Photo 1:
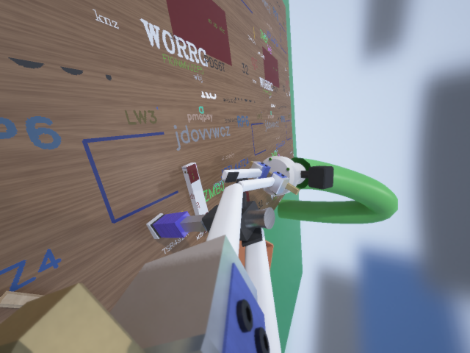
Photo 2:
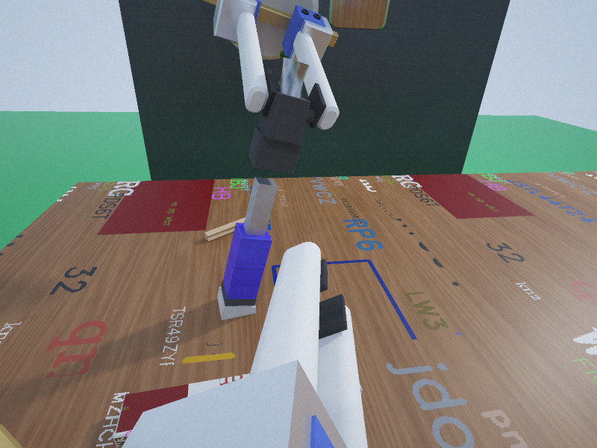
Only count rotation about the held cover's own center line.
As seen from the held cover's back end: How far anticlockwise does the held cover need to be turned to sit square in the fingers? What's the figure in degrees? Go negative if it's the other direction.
+3

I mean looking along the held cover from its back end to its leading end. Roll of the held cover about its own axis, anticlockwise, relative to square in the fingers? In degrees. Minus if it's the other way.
-3
